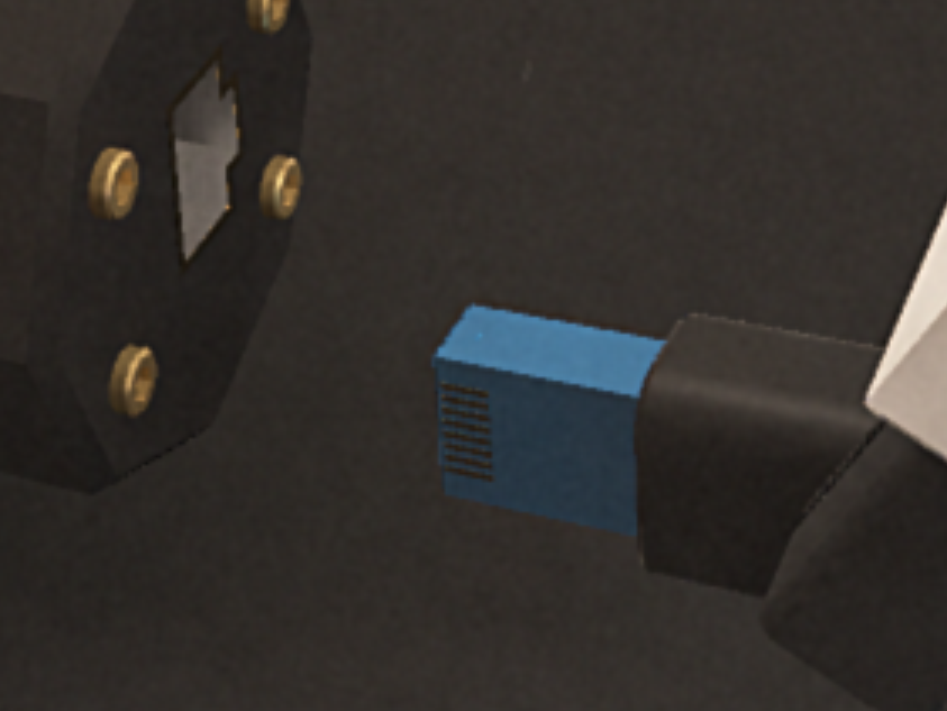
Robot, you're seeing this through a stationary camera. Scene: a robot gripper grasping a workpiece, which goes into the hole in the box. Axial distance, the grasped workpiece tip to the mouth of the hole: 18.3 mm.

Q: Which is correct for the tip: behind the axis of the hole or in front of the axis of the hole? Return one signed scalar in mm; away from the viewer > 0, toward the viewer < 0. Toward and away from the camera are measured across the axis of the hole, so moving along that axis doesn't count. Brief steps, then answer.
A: Tip at x=454, y=399, hole at x=200, y=161
Gap along the axis ≈ 18.3 mm
Pushed straight in, it lands at x=215, y=345
Its miss has a component of 52.2 px away from the viewer
Scale that way ≈ 5.38 px/mm
Offset = 52.2 / 5.38 = 9.7 mm
Final answer: 9.7
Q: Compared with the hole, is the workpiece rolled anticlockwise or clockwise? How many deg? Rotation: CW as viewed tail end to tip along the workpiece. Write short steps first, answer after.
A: Across its tip, its midline runs from x=450, y=329 to x=459, y=466
Matched to the hole, that would run from x=449, y=330 to x=459, y=465
So it's rolled about 1° clockwise
Final answer: clockwise, 1 degree
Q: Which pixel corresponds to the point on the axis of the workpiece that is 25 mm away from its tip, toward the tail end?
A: x=810, y=471
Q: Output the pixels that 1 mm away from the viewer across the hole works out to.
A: 5.6
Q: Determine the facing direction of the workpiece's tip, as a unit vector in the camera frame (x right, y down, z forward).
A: [-0.88, -0.15, 0.46]
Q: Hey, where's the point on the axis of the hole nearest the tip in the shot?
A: x=449, y=210
